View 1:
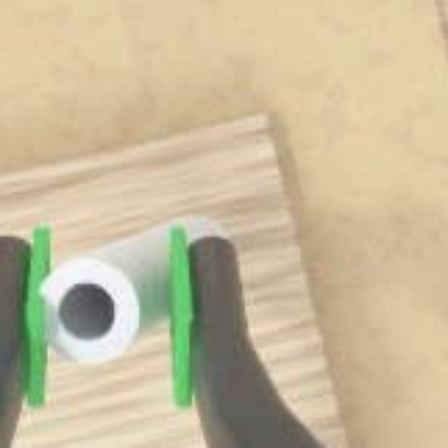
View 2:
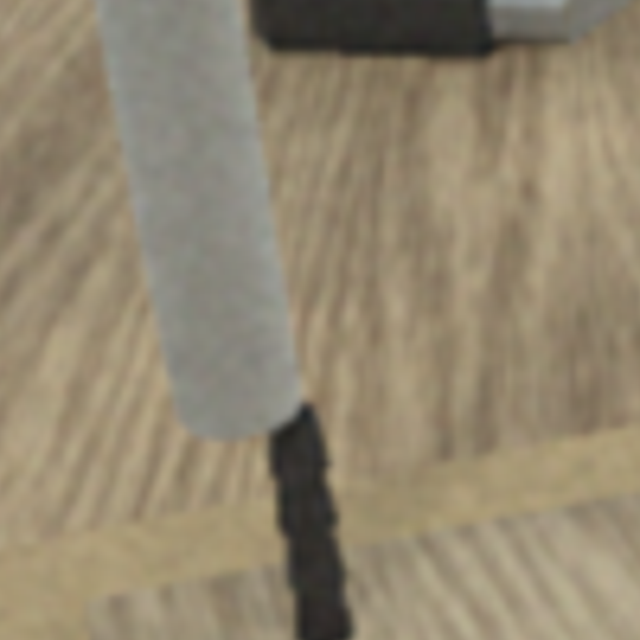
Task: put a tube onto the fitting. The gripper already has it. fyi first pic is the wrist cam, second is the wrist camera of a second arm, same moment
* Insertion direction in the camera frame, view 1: [0.10, 0.00, 0.99]
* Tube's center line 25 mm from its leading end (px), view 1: [150, 277]
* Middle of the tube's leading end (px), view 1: [193, 254]
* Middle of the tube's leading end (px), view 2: [239, 407]
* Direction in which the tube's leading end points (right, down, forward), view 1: [0.22, 0.01, 0.98]

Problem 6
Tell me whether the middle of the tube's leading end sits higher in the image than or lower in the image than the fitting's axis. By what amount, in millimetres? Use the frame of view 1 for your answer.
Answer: Higher, 3.3 mm

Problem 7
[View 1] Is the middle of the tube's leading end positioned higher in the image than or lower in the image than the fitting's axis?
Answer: Higher
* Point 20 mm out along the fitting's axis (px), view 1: [185, 307]
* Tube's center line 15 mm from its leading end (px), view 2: [201, 200]
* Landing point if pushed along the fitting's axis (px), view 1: [193, 253]
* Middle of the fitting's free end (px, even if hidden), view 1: [193, 284]
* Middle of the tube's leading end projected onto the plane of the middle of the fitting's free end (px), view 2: [240, 416]
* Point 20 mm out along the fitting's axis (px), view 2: [249, 116]
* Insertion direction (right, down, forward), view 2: [0.06, 0.89, 0.45]
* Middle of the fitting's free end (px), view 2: [291, 412]

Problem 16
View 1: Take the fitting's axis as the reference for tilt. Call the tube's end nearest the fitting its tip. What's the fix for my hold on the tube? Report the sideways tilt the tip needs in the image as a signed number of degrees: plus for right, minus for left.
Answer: -7°

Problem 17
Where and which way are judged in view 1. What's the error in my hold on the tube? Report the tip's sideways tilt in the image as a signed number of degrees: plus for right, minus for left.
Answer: 7°

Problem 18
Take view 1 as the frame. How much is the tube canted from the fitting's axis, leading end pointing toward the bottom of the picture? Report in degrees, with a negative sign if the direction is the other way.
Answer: 0

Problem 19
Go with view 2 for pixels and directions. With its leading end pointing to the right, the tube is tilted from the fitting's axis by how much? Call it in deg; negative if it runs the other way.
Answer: 1
